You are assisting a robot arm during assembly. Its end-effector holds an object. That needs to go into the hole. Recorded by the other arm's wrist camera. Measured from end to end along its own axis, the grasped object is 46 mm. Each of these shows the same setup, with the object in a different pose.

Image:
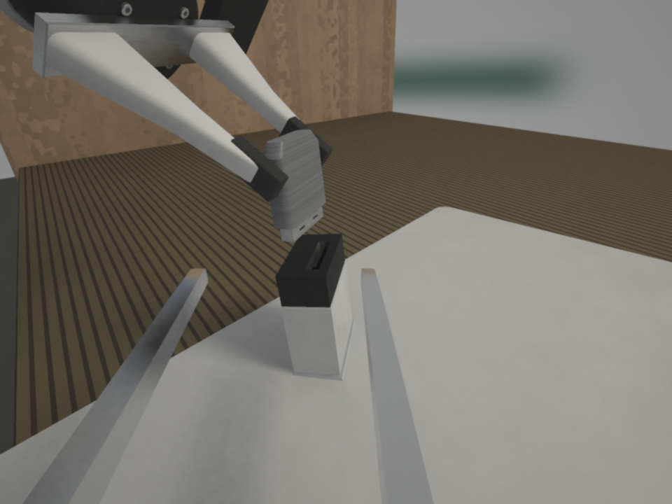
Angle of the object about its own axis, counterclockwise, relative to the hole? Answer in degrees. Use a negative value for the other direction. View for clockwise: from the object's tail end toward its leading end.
-13

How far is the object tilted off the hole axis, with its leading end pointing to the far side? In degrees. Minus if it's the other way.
-1
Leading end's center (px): (303, 228)
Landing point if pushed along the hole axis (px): (310, 268)

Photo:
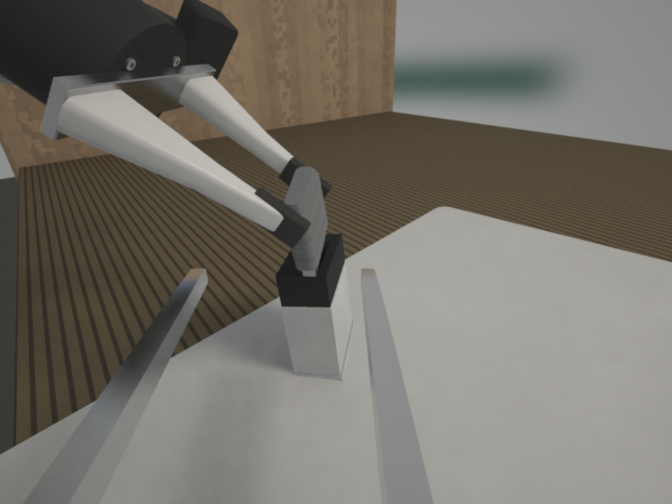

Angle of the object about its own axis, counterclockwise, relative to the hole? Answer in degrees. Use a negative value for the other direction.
0

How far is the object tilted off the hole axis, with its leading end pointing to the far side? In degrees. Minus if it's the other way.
17
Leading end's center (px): (315, 253)
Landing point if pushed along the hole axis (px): (316, 261)

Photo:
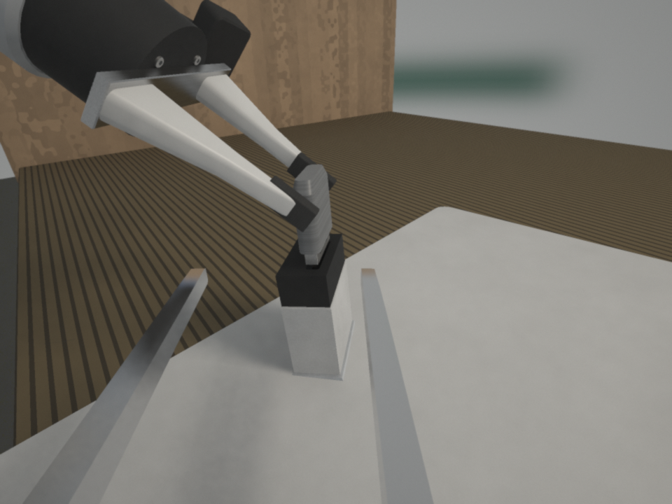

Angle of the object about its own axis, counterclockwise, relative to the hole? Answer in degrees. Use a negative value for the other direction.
0

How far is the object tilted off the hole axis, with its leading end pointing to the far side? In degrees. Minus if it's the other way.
0
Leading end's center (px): (318, 250)
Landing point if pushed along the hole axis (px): (319, 254)

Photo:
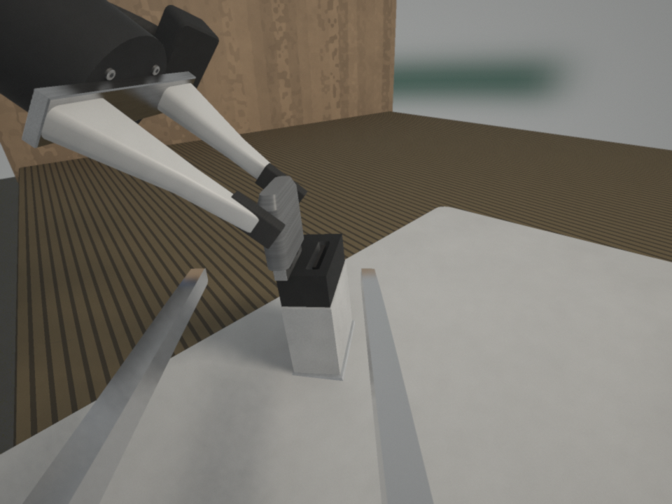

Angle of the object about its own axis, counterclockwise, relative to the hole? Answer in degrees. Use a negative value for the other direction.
1

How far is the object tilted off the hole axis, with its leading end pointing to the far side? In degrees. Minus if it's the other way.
1
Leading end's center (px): (289, 264)
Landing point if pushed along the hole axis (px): (289, 265)

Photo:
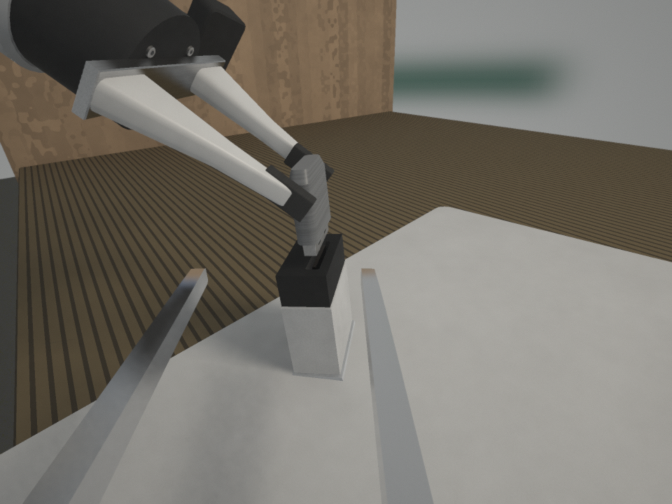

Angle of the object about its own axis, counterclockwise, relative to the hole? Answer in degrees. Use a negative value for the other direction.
0

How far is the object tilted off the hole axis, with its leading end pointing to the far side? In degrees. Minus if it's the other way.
0
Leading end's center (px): (317, 242)
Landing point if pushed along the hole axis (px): (318, 254)

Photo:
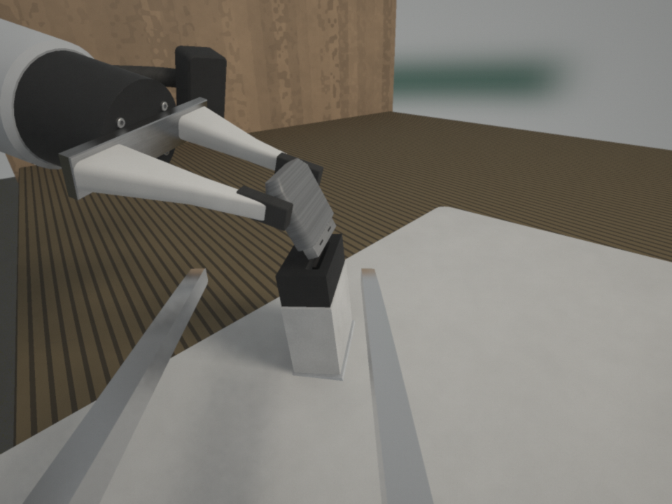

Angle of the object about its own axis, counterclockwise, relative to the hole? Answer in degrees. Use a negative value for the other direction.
-8

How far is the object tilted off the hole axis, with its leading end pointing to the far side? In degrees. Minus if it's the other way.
-3
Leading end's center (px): (323, 242)
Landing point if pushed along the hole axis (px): (324, 254)

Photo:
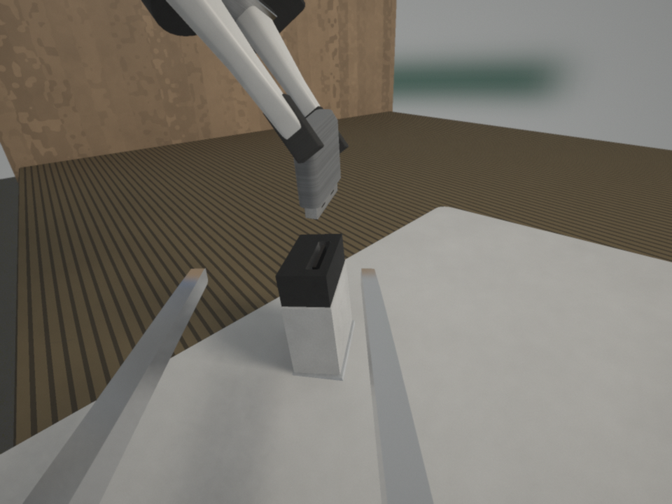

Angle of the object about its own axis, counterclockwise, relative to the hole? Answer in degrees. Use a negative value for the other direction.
-9

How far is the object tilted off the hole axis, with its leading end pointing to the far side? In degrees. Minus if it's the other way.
9
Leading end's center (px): (322, 203)
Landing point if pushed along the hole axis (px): (328, 251)

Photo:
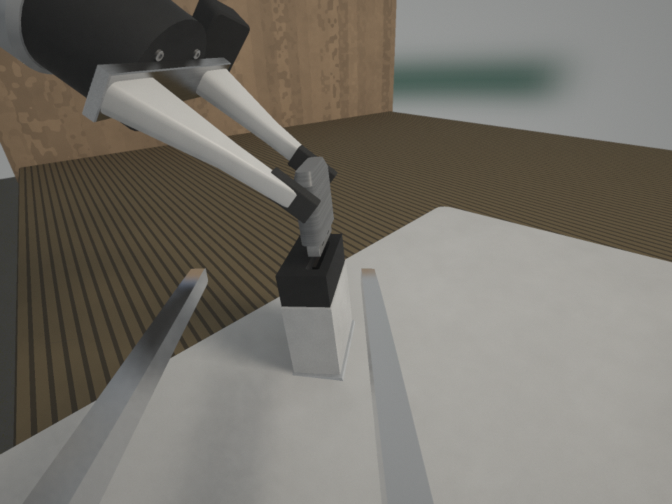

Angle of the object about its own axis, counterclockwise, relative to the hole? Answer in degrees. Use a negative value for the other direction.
0

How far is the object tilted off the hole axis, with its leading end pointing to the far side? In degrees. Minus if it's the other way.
0
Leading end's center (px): (320, 243)
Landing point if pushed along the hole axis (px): (321, 251)
